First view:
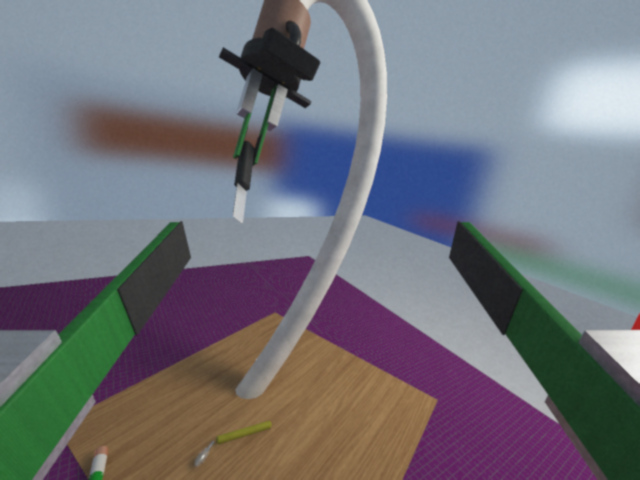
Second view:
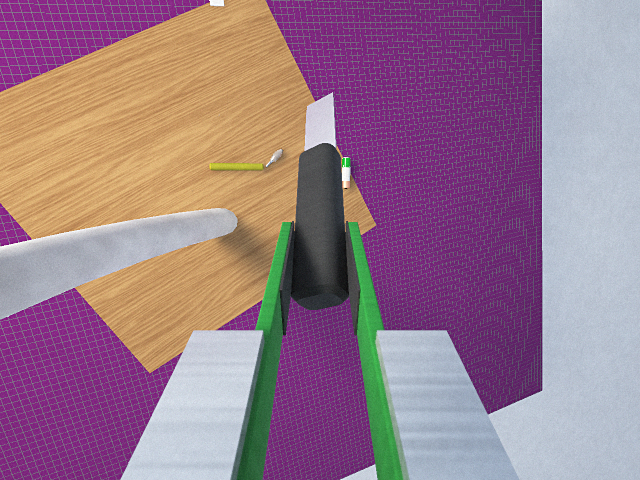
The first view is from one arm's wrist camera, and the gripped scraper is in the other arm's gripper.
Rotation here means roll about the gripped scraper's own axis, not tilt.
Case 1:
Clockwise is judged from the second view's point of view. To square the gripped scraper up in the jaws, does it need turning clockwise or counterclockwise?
clockwise
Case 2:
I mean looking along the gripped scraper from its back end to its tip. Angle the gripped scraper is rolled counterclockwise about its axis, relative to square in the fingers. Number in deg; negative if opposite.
+30
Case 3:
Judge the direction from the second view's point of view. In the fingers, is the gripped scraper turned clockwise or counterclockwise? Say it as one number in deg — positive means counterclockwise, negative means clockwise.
+30
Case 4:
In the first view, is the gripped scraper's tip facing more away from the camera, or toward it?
toward
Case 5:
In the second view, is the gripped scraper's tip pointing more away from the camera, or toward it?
away
